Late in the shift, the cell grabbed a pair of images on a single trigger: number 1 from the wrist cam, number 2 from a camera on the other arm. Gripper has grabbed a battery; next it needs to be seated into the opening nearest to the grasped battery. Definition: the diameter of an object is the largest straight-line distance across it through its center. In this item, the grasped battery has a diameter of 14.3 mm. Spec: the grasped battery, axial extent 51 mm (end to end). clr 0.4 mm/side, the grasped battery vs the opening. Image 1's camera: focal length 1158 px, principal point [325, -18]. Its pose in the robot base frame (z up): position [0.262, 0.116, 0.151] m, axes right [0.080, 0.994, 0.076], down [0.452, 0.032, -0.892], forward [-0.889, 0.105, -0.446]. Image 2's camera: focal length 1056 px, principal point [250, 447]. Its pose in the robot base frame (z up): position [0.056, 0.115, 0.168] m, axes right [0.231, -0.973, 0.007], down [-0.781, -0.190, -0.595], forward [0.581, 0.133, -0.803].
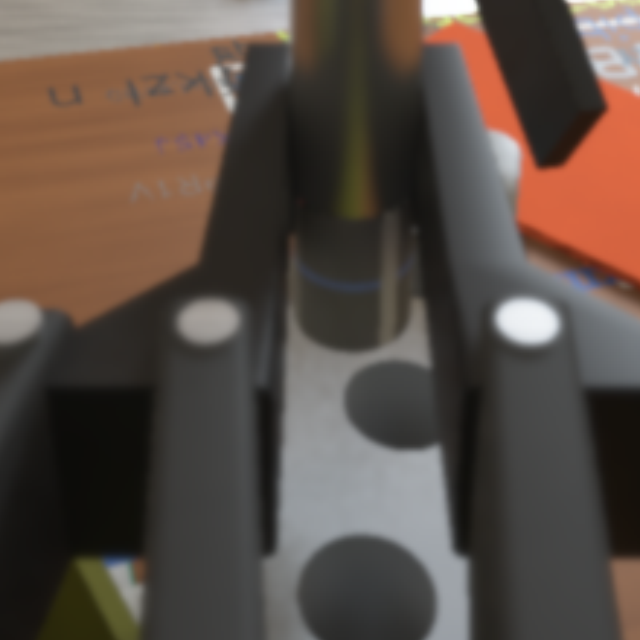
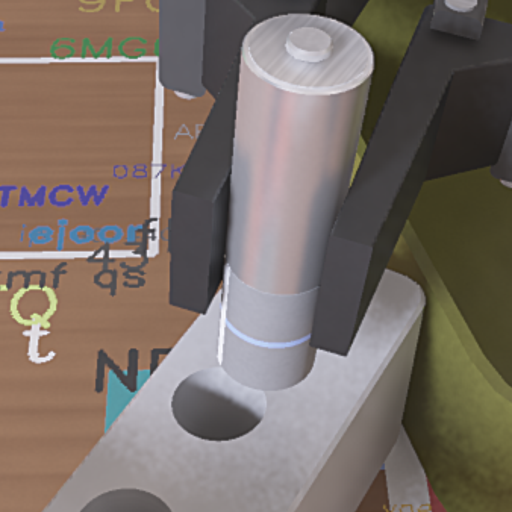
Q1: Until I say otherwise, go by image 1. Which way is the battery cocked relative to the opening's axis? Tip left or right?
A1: right

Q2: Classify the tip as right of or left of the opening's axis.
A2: left

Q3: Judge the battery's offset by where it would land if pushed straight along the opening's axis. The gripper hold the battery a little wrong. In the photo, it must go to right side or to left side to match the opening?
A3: Right side
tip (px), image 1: [352, 312]
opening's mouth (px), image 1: [401, 403]
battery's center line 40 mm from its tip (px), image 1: [356, 22]
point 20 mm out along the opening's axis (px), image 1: [419, 281]
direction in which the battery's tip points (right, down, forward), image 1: [0.00, 0.89, 0.45]
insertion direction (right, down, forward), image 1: [-0.08, 0.89, 0.45]
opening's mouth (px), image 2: [218, 403]
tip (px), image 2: [265, 354]
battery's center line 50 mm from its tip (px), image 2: [308, 50]
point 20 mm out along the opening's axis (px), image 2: [216, 314]
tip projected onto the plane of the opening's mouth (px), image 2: [264, 415]
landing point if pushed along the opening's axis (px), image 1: [342, 399]
